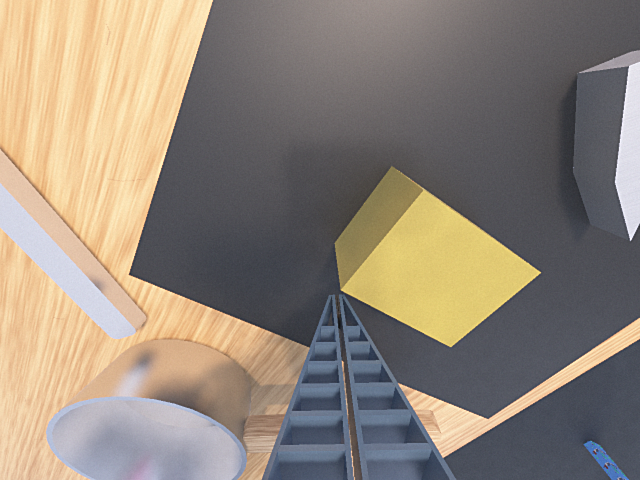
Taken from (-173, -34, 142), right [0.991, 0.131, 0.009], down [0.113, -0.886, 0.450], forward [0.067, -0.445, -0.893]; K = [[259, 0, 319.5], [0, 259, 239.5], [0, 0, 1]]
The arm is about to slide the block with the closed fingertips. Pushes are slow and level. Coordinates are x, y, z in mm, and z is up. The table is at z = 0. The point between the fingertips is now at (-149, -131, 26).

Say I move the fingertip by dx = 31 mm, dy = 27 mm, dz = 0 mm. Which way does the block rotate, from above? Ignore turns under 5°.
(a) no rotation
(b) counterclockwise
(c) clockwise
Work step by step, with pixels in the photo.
The push goes from (336, 302) to (402, 269).
In the photo, it goes mostly right.
The center of mass is at (420, 255).
The push's line passes through the center of mass.
Pushing right, through the center of mass, slides it with almost no turn.
Answer: a

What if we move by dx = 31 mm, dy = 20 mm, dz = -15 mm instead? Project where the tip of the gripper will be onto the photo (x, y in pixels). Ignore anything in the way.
(391, 264)
